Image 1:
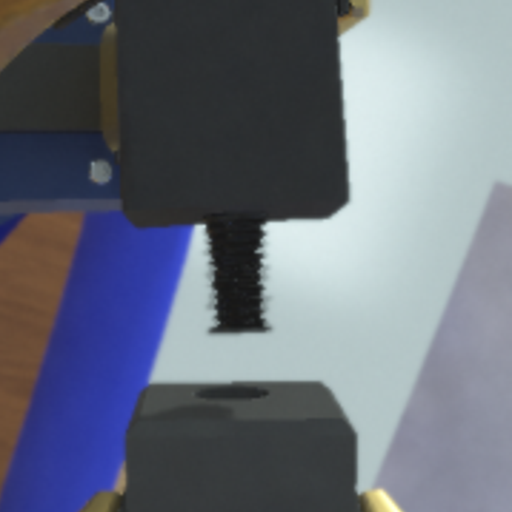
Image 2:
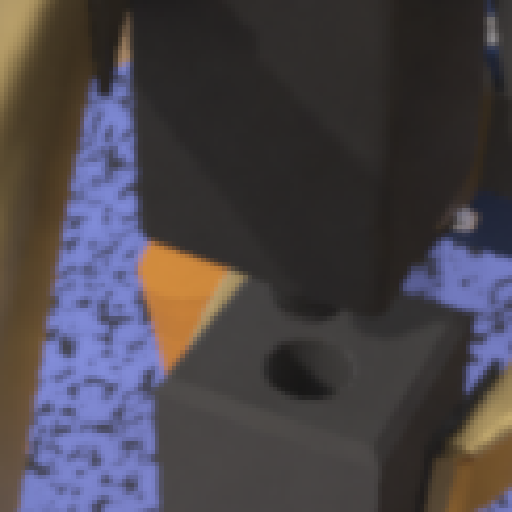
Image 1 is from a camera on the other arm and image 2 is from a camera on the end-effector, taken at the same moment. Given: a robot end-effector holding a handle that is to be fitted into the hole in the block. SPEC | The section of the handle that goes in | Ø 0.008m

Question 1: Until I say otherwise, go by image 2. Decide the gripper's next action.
Swing the handle's tail end 7° to the far side, pivoting on its tip. Shift the handle 2.5 mm to the near side. Then push it straight in.
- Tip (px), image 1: (240, 332)
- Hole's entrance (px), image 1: (230, 392)
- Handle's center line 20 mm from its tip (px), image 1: (231, 163)
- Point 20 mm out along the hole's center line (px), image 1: (229, 226)
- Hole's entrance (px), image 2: (309, 367)
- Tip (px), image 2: (310, 295)
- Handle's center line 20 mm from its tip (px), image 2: (313, 144)
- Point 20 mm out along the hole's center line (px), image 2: (314, 210)
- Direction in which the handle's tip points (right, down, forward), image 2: [-0.02, 0.82, 0.58]
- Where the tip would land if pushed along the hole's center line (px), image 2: (308, 351)
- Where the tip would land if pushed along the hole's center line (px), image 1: (240, 396)
